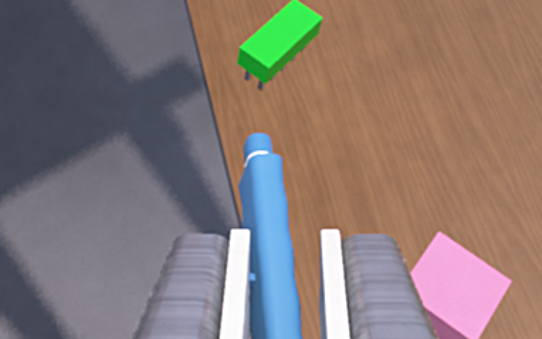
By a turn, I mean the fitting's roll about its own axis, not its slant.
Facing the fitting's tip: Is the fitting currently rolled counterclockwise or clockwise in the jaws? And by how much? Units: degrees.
15° counterclockwise
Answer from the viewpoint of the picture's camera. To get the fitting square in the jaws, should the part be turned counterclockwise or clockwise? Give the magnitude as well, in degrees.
15° counterclockwise
